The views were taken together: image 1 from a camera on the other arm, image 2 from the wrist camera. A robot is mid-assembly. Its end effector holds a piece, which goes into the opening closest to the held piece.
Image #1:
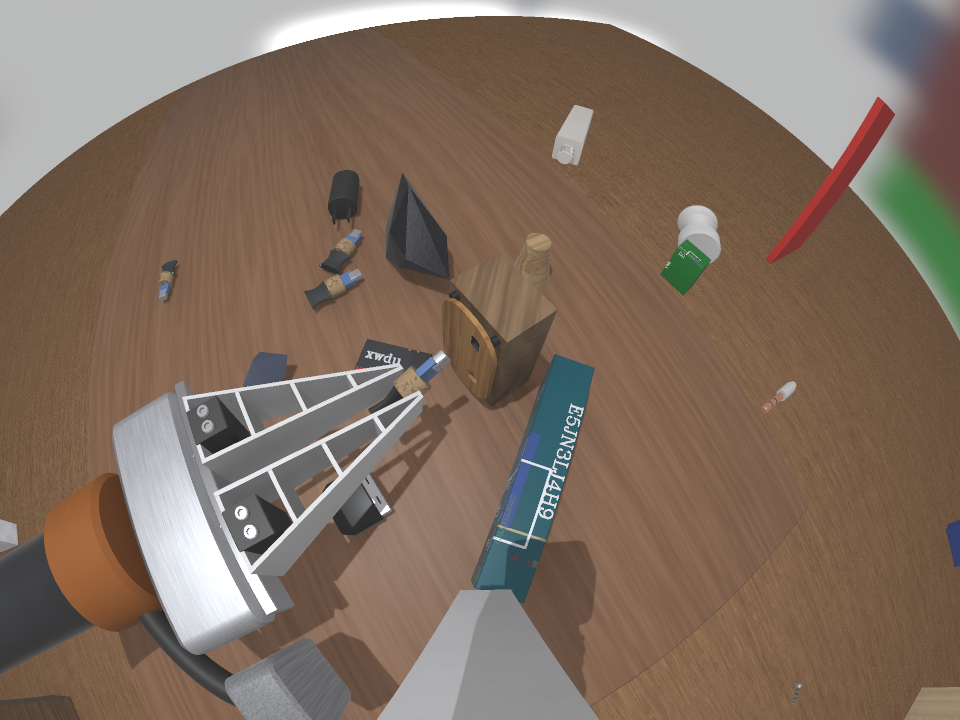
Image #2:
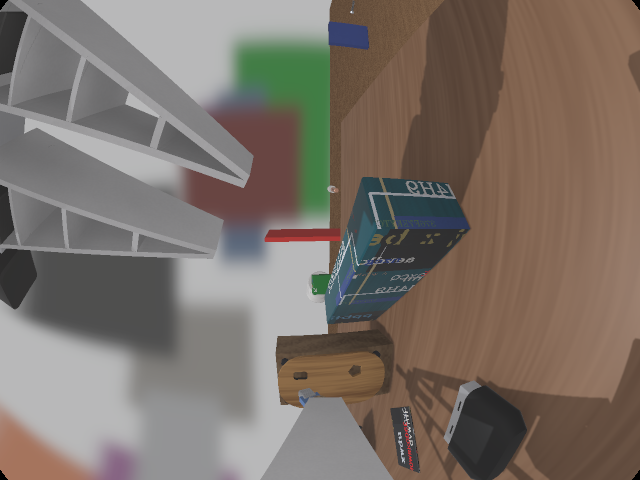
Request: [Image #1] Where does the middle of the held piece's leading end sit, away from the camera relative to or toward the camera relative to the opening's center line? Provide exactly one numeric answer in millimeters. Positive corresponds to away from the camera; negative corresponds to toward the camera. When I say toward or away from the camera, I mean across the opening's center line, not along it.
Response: +2.8
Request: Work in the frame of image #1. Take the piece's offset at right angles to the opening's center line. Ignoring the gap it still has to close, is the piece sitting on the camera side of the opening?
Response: No
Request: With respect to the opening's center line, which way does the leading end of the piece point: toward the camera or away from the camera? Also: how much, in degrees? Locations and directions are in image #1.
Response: toward, 19°
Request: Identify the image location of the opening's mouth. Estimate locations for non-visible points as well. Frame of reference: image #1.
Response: [475, 343]
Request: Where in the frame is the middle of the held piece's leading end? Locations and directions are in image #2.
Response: [304, 392]
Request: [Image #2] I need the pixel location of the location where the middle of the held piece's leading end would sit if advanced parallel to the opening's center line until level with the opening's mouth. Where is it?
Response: [303, 380]
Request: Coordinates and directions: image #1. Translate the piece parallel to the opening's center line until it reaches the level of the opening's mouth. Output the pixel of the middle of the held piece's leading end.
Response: [470, 339]
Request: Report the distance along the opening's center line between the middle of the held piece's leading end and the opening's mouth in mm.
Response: 13.9 mm
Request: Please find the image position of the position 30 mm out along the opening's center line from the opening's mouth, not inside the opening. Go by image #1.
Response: [421, 377]
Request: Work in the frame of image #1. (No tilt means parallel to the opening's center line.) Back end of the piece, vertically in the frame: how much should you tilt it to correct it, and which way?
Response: 9°, up
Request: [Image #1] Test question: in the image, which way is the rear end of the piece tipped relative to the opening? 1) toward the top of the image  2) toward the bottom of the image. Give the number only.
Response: 2
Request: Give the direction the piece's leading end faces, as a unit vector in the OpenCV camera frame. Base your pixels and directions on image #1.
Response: [0.75, -0.66, 0.00]
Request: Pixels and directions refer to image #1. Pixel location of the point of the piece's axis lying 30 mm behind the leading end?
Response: [398, 396]
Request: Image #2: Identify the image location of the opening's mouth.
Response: [300, 375]
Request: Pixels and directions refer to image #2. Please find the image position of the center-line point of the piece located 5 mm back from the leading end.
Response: [308, 396]
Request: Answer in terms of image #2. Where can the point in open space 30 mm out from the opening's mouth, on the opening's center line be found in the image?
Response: [303, 403]
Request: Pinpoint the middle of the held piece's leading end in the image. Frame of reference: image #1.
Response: [446, 354]
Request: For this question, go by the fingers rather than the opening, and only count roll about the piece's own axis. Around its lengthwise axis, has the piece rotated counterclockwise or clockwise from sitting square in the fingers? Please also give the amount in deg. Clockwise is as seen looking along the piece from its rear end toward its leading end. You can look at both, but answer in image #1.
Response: 0°
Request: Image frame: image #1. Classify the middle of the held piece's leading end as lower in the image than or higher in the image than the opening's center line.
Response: higher
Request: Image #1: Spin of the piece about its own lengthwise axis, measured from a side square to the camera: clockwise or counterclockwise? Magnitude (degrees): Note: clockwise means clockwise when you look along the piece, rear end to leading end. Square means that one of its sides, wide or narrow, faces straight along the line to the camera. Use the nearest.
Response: Hard to tell from this view: somewhere between 11° counterclockwise and 40° counterclockwise. I'd look again from closer, or from another side.
